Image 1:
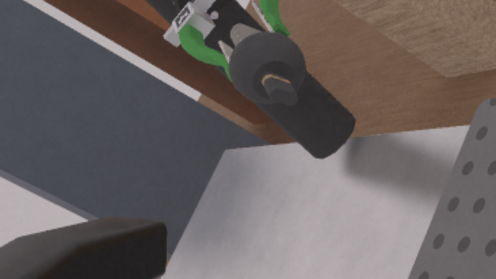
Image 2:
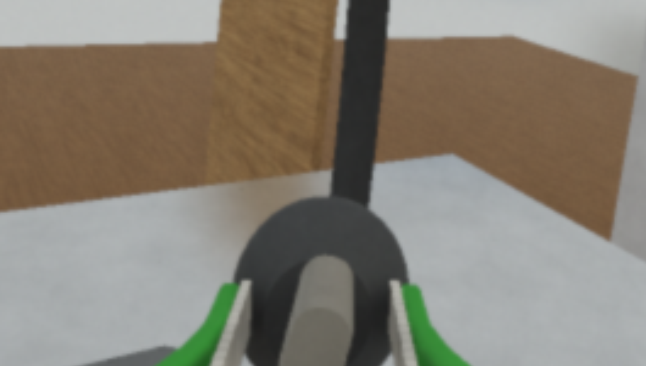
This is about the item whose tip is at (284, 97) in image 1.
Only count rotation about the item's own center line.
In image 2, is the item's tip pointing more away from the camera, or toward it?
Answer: Away
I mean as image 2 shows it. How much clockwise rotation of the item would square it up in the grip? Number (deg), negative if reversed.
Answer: -14
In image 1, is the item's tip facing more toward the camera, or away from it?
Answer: Toward
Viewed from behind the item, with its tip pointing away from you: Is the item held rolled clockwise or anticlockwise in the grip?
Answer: Clockwise
